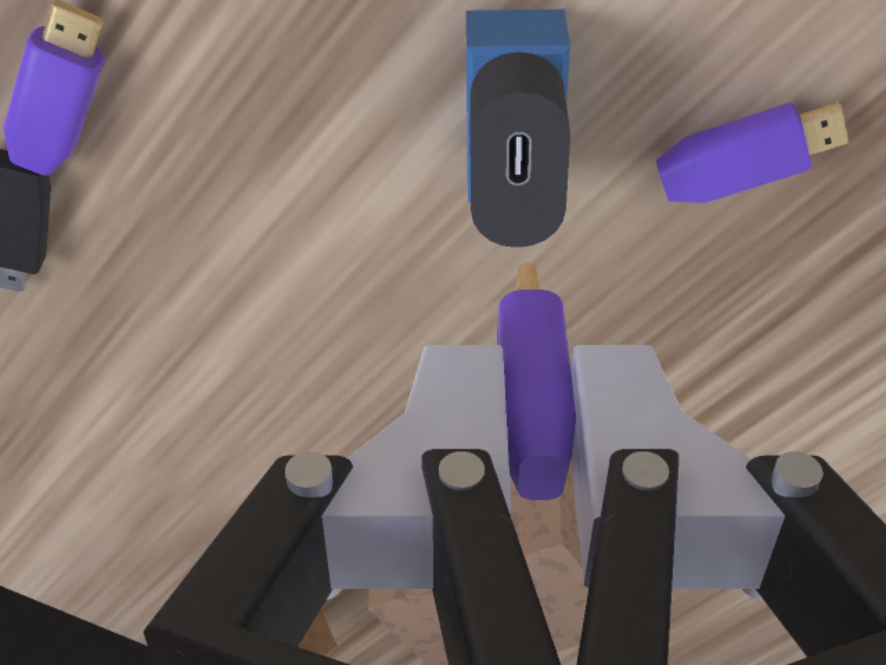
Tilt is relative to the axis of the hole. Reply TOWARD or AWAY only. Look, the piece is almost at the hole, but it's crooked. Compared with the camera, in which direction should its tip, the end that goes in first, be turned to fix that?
AWAY

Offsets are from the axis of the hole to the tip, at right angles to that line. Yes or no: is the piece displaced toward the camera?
Yes

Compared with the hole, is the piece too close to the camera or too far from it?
Too close

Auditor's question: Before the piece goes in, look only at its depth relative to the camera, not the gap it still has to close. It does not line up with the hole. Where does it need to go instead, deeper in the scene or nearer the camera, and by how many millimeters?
Deeper in the scene, 1 mm
